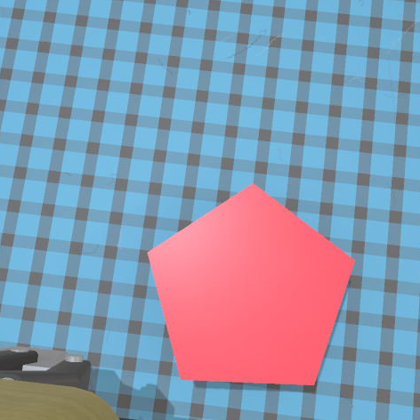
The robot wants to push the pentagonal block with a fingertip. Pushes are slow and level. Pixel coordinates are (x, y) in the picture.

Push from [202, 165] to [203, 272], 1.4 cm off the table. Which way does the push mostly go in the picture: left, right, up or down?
down

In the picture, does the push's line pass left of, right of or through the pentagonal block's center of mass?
Left of it

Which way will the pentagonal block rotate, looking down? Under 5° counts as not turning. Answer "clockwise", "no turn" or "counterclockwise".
counterclockwise
